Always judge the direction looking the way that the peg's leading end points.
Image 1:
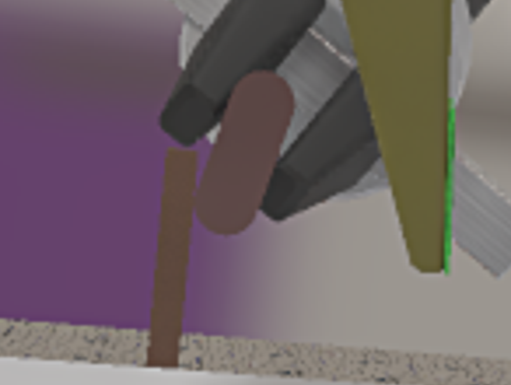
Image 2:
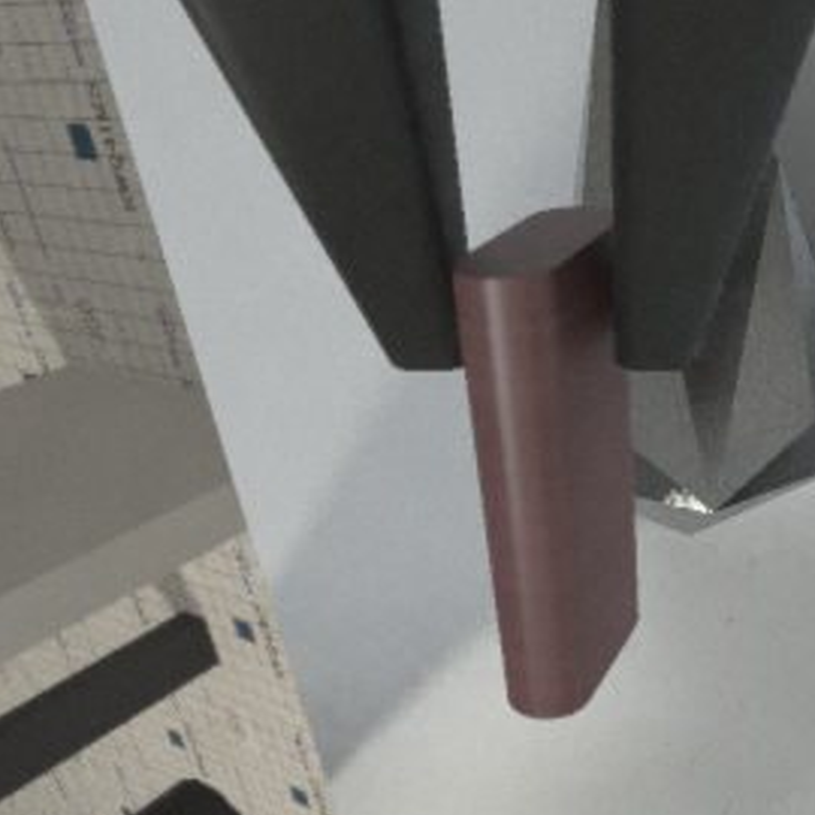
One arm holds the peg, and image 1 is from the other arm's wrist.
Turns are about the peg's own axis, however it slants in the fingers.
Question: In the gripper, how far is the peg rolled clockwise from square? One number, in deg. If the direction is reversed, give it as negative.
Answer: 19

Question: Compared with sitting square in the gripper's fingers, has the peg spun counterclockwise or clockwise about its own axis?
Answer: clockwise

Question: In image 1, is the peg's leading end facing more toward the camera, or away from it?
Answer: toward
